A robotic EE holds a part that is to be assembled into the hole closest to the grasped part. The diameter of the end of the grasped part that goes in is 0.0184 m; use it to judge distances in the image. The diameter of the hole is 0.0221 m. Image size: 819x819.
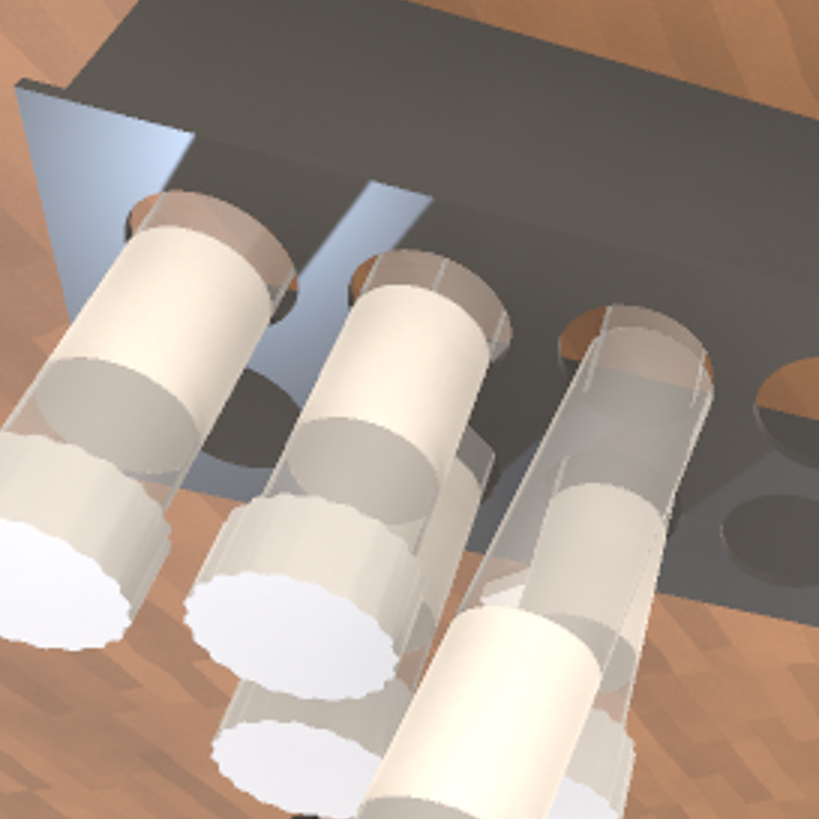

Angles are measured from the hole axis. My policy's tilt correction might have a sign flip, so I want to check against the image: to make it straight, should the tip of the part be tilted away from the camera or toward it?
The tip should be tilted away from the camera.

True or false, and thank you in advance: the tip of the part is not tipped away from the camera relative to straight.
True

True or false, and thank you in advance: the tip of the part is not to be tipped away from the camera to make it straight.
False

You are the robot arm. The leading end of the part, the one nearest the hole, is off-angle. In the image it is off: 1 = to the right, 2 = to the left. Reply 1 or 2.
1

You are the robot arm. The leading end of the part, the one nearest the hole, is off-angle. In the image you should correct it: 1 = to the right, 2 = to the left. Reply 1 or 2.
2

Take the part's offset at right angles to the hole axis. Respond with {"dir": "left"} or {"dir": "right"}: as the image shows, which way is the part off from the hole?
{"dir": "right"}

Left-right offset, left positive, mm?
-2 mm
